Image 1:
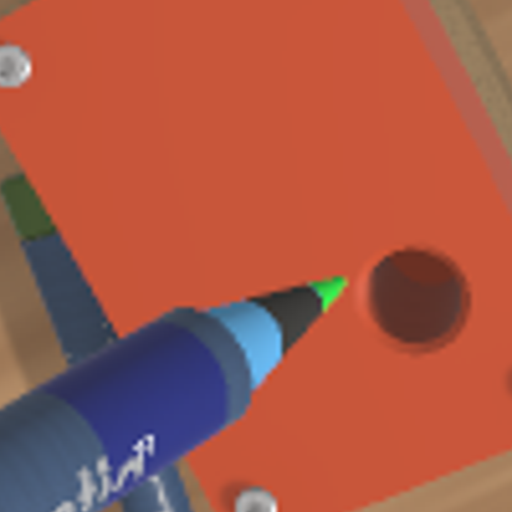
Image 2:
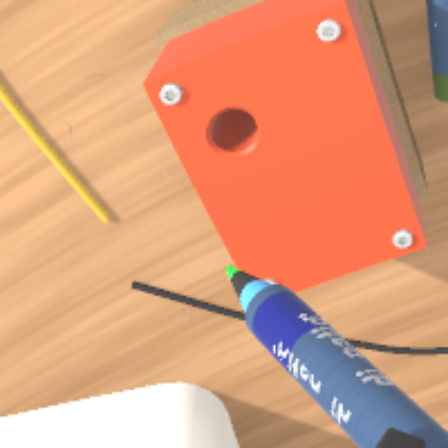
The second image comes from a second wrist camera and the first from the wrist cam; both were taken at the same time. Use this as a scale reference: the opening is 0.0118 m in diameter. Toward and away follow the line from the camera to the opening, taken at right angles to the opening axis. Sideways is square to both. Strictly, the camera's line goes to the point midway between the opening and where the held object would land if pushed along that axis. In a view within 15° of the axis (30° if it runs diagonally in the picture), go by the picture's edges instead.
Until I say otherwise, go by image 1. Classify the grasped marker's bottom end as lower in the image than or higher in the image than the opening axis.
higher
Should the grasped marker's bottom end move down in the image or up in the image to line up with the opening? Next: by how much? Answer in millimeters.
down, 12 mm
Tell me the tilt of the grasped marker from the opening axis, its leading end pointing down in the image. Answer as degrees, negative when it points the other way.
-11
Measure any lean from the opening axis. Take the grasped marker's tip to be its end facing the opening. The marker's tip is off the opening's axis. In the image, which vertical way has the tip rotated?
Up
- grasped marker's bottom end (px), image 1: (341, 281)
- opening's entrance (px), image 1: (412, 298)
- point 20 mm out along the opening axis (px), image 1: (399, 343)
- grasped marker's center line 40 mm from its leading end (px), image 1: (64, 451)
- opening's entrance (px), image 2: (233, 132)
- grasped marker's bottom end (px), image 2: (228, 268)
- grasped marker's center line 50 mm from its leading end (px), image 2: (340, 380)
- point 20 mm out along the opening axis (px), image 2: (224, 168)
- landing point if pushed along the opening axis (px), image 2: (244, 176)
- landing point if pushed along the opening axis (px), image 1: (380, 198)
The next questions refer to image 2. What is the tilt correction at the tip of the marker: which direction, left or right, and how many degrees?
Right, 25°
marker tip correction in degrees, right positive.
25
